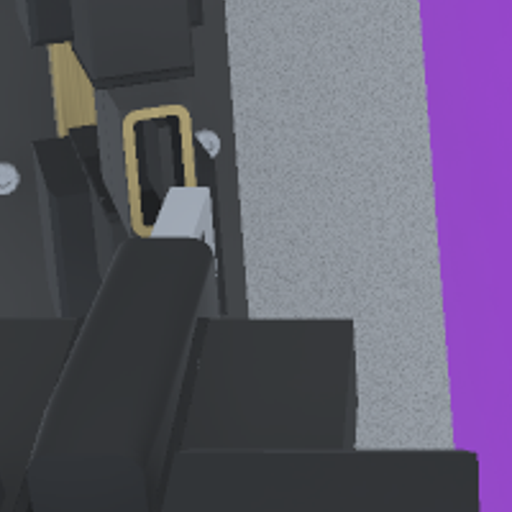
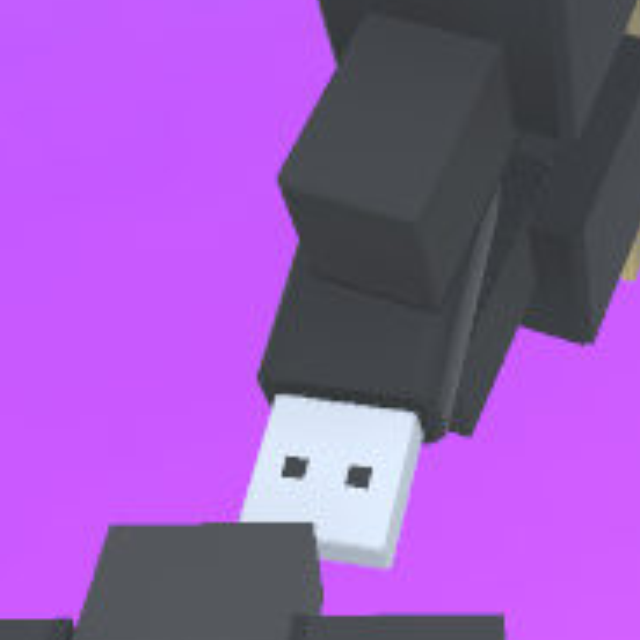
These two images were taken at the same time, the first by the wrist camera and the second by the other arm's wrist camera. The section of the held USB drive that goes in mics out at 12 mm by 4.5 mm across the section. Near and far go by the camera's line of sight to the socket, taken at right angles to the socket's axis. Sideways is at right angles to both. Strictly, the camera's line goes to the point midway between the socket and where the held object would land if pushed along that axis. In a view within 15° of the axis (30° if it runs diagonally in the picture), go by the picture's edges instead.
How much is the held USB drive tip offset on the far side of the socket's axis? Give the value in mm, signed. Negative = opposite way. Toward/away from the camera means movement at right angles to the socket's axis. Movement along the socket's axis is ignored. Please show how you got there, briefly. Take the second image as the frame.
The second image: tip at (314, 549), socket at (218, 560)
The first image: tip at (193, 232), socket at (161, 171)
Let g be the gap along the axis, d the offset away from the second image's camera, and s the offset to the right in the second image
s ≈ 7.0 mm
In the second image it looks 2.2 mm out along the axis: 0.73 g - 0.68 d + 0.03 s = 2.2
In the first image it looks -0.5 mm across the axis (right is positive): 0.99 d - 0.16 s = -0.5
Solving: g = 3.3 mm, d = 0.6 mm
So: +0.6
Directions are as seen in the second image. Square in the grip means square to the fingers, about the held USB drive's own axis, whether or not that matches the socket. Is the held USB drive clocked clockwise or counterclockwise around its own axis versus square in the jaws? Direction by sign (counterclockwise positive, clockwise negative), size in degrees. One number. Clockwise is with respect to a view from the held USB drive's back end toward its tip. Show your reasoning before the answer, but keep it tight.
Across its tip, its midline runs from (241, 538) to (387, 561)
Square in the fingers, that would run from (241, 538) to (387, 561)
So it's rolled about 0°
So: 0
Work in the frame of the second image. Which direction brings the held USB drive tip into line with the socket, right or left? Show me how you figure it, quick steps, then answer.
Tip at (314, 549), socket at (218, 560)
Gap along the axis ≈ 3.4 mm
Pushed straight in, it lands at (308, 582)
Its miss has a component of 92.4 px right
Scale that way ≈ 13.11 px/mm
Offset = 92.4 / 13.11 = 7.0 mm
So: left
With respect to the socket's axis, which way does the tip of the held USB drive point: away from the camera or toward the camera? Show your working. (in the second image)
Tip at (314, 549)
20 mm back along its center line: (373, 329)
If it were straight, that would be at (342, 386)
The difference has a component of 77.4 px toward the camera
At about 8.84 px/mm, that's 77.4 / 8.84 = 8.8 mm
Its back end leans asin(8.8 / 20) = 26° that way, so its tip points away from the camera
So: away
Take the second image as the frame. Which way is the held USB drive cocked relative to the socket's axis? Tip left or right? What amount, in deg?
left, 4°
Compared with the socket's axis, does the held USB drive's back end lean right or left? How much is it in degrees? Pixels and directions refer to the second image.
right, 4°
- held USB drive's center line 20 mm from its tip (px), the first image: (153, 348)
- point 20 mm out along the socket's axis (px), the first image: (199, 232)
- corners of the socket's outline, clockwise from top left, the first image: (132, 120), (179, 113), (188, 219), (142, 228)
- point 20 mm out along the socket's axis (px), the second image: (259, 391)
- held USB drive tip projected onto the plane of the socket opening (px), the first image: (187, 222)
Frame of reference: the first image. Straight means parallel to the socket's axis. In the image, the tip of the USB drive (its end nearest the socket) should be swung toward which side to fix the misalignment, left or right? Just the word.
left
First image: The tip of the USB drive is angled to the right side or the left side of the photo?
It is angled to the right side.
